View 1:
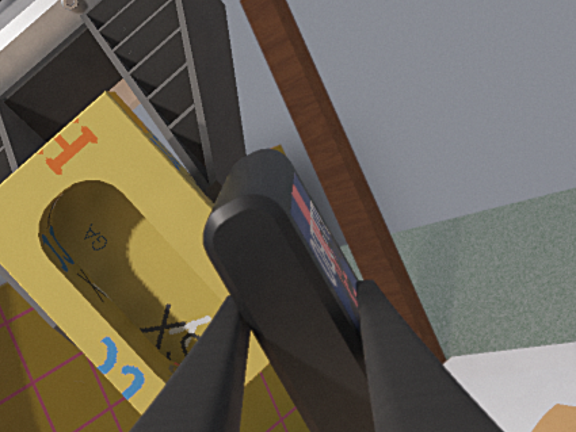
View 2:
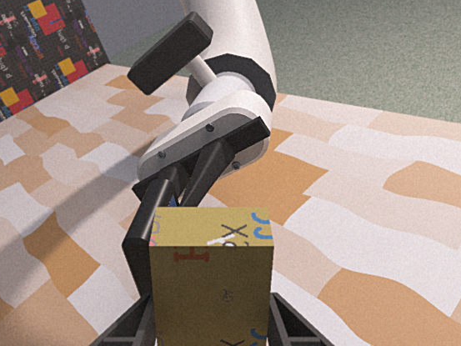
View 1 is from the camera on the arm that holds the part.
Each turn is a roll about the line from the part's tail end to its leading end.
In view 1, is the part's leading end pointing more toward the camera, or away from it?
Away

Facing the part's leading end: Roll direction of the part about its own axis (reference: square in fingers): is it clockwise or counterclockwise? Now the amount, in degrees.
23° clockwise

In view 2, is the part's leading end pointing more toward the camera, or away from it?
Toward

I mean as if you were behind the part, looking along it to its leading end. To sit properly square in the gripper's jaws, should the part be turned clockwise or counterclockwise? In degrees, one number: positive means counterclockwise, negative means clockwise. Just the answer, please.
-23

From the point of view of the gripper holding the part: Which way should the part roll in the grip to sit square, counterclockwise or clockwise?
Clockwise

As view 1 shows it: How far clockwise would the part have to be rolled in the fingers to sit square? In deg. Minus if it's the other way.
+23
